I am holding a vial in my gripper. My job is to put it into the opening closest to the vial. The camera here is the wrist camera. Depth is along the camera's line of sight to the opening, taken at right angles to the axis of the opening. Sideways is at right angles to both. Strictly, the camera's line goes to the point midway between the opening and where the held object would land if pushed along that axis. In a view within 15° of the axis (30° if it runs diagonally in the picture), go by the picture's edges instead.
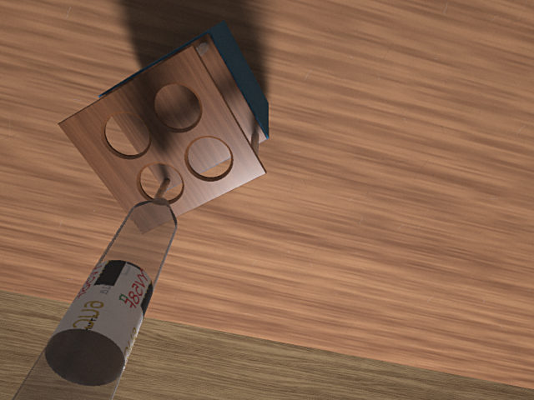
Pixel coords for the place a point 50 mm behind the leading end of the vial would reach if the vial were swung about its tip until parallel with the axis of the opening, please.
(132, 262)

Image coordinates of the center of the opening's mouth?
(160, 184)

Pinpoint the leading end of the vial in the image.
(162, 202)

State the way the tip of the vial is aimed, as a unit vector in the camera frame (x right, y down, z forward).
[0.00, -0.45, 0.89]

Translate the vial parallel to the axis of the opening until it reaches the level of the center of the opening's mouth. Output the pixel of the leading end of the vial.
(172, 182)

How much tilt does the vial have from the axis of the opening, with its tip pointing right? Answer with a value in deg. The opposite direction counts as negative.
0

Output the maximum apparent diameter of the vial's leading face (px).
12 px

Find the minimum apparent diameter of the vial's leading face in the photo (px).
10 px

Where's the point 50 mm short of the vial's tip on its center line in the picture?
(132, 262)

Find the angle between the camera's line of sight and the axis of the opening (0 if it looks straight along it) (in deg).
28°

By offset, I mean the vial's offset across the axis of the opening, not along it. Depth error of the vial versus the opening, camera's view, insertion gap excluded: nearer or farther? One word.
nearer

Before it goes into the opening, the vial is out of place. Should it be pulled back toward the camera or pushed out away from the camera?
Pushed out
